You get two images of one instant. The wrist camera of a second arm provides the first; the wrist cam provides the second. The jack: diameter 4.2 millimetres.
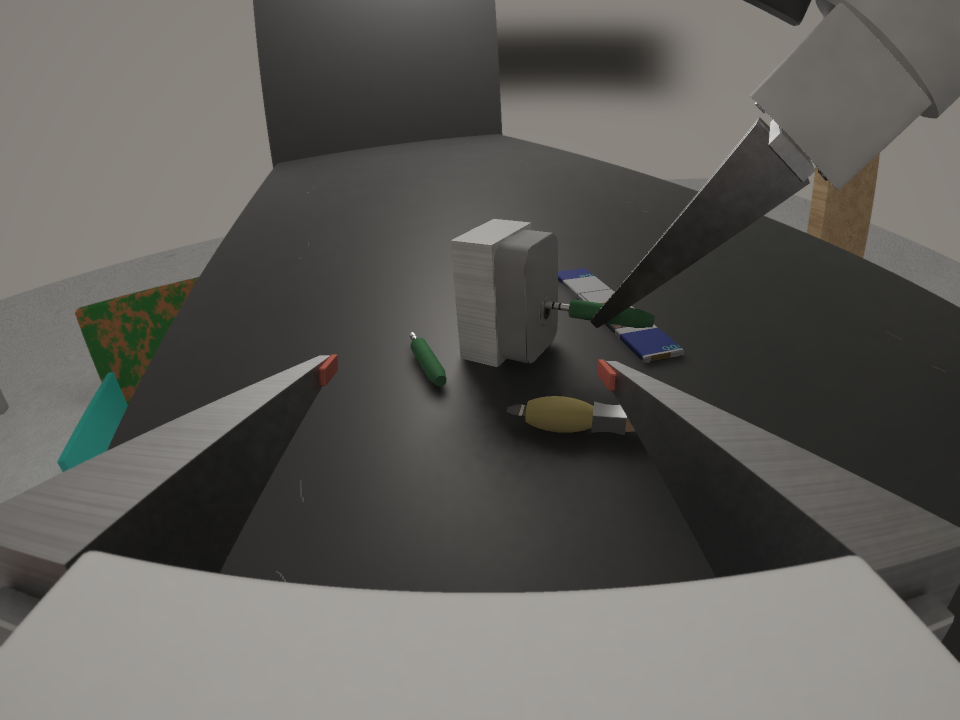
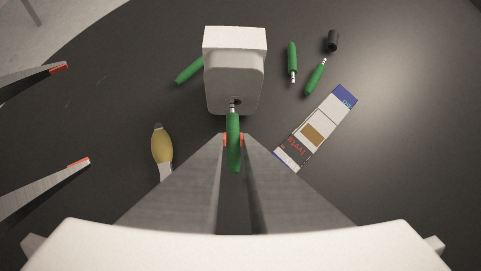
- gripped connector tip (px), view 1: (545, 304)
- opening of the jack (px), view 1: (547, 310)
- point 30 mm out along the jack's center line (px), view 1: (602, 321)
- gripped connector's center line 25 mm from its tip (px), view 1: (592, 311)
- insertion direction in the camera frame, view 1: [-0.87, -0.21, 0.45]
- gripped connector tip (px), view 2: (231, 98)
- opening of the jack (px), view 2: (235, 102)
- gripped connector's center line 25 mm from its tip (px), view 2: (232, 129)
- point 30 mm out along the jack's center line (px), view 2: (235, 139)
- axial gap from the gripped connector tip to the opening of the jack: 0.2 mm
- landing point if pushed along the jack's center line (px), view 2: (231, 98)
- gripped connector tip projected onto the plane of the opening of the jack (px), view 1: (544, 304)

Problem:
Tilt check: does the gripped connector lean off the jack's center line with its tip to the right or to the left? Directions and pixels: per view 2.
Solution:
left

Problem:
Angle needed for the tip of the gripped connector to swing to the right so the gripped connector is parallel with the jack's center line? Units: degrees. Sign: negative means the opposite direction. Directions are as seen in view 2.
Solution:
3

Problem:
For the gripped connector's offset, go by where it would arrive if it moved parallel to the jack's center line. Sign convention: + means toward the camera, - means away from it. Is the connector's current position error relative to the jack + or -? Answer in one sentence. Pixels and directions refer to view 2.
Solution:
The error is +.

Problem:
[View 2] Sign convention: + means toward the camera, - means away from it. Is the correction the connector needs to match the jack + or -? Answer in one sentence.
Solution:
The correction is -.

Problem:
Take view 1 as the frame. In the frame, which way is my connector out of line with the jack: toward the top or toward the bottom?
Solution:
top

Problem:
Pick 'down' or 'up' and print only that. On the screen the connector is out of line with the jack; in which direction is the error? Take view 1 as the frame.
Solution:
up
